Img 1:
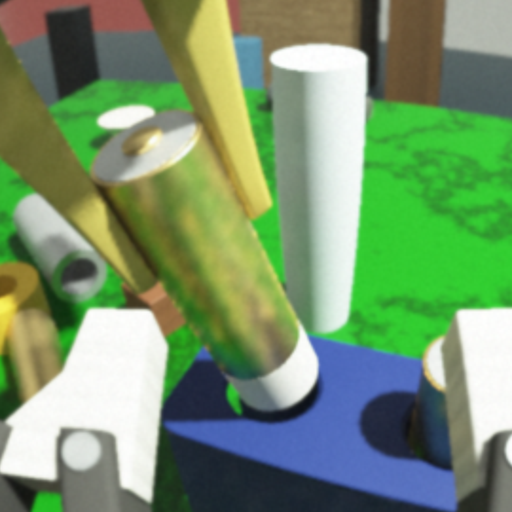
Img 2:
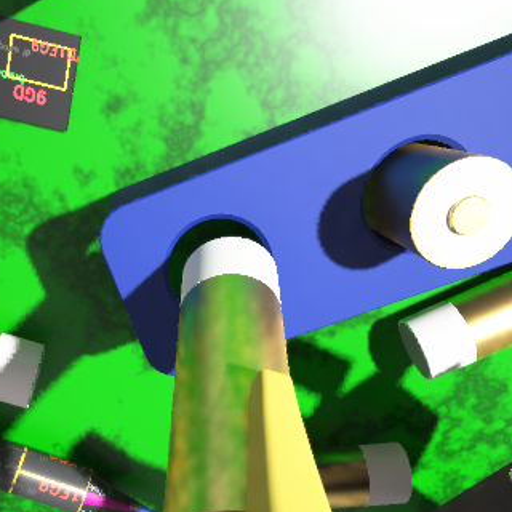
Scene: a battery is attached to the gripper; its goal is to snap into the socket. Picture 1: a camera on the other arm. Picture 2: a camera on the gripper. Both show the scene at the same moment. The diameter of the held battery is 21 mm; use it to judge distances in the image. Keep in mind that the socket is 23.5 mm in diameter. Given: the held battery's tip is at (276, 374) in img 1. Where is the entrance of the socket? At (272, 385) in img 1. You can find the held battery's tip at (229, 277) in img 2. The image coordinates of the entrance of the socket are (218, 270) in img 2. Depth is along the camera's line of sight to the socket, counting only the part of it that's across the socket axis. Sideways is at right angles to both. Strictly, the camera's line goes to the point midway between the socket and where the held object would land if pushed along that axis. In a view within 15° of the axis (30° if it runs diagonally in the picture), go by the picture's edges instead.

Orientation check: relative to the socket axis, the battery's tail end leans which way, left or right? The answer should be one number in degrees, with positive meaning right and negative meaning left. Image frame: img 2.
-13
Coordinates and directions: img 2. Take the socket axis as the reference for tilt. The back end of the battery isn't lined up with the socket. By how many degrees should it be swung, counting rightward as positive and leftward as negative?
+13°
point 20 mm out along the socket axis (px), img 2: (229, 296)
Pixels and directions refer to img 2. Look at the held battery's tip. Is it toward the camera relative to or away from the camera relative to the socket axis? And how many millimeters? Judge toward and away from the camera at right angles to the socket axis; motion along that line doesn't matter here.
away, 1.0 mm
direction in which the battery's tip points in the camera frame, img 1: [0.29, 0.69, 0.66]
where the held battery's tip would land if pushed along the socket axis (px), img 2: (226, 271)
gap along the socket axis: 5.6 mm
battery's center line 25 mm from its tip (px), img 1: (239, 312)
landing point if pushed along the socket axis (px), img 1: (277, 389)
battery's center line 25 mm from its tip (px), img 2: (230, 349)
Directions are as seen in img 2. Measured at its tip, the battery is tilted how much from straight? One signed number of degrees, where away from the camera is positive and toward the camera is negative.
-14°
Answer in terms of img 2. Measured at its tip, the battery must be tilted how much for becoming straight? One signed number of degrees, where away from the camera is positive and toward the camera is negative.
+14°
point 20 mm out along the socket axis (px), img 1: (268, 326)
